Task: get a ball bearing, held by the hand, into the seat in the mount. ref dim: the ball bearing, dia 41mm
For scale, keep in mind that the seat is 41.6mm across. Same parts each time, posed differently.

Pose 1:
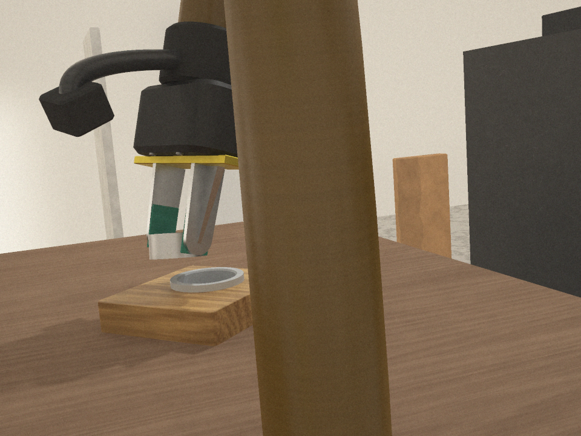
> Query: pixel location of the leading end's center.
(178, 257)
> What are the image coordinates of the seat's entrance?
(207, 275)

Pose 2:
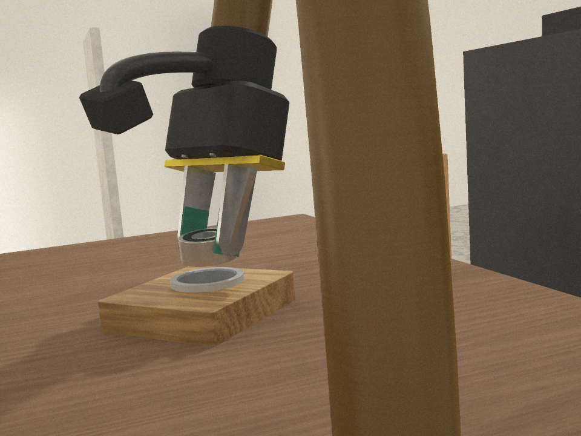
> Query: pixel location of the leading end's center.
(209, 258)
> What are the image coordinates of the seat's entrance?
(207, 275)

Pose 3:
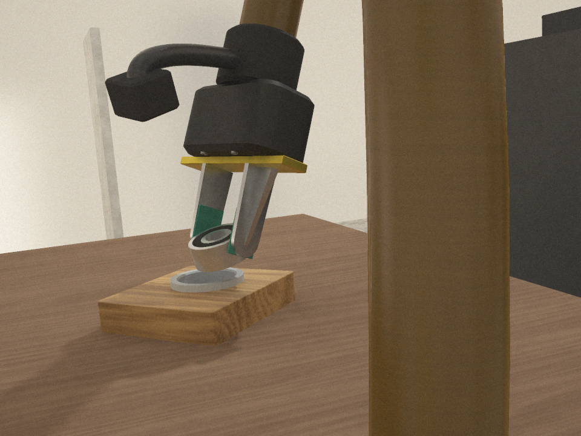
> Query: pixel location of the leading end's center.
(223, 258)
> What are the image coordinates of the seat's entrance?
(207, 275)

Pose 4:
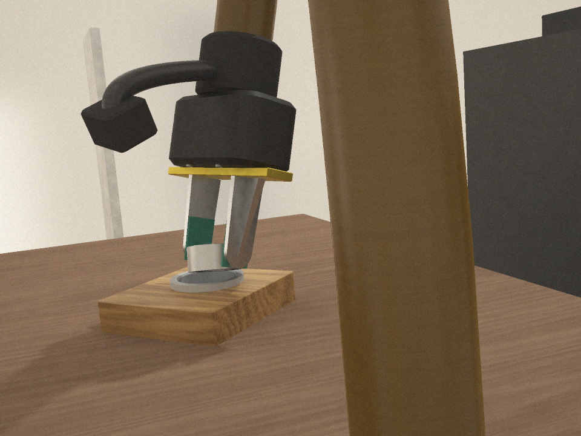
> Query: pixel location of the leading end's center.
(217, 270)
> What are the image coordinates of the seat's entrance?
(207, 275)

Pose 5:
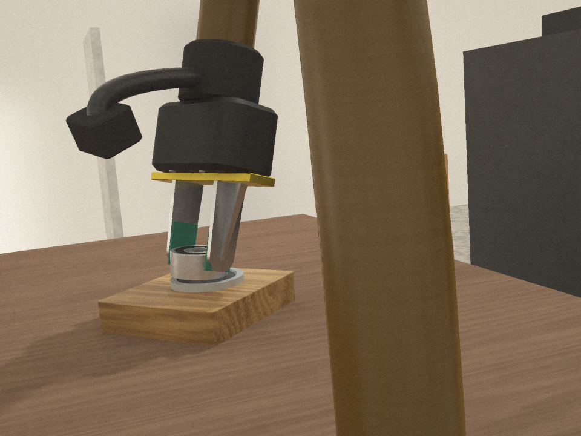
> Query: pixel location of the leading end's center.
(199, 273)
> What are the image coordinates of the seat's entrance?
(207, 275)

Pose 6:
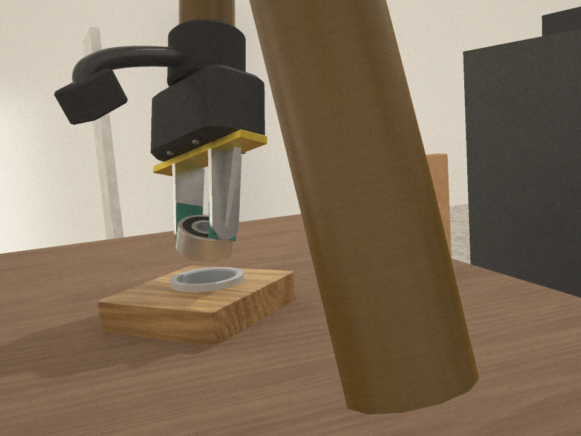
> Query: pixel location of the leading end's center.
(204, 248)
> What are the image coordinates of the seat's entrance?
(207, 275)
